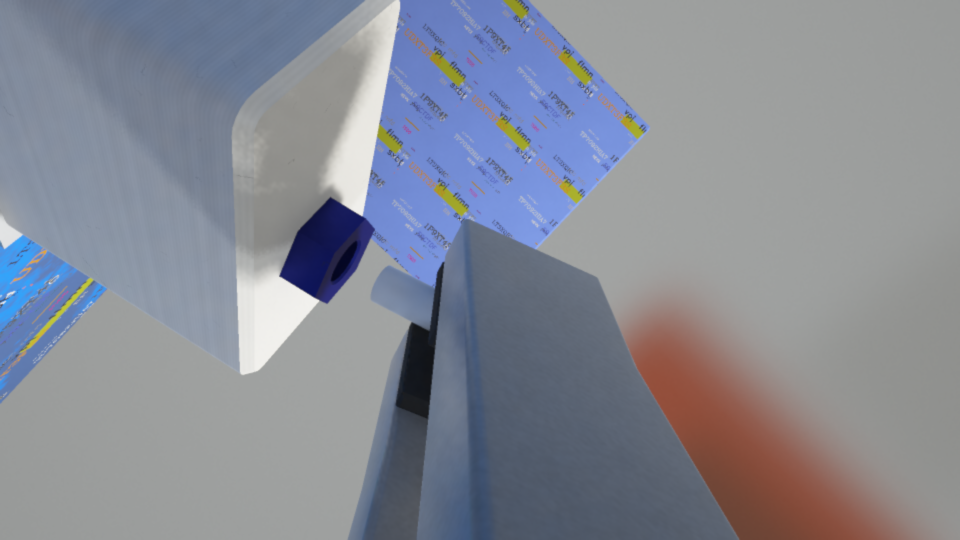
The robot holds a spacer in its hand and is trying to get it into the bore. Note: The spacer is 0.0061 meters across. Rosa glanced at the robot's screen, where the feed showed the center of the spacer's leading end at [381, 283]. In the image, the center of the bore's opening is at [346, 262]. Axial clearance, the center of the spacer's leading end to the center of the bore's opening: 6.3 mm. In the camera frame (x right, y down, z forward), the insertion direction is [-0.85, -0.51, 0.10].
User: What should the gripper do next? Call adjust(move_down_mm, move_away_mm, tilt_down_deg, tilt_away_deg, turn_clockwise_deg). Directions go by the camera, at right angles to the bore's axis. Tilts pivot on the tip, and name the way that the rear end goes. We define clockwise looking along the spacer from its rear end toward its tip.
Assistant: adjust(0.1, -0.2, 4, 7, 0)
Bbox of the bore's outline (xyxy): [332, 241, 359, 282]
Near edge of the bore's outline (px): [340, 259]
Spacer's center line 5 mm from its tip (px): [409, 297]
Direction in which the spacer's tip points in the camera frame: [-0.88, -0.43, 0.21]
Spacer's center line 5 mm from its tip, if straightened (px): [409, 300]
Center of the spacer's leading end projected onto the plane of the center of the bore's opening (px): [346, 262]
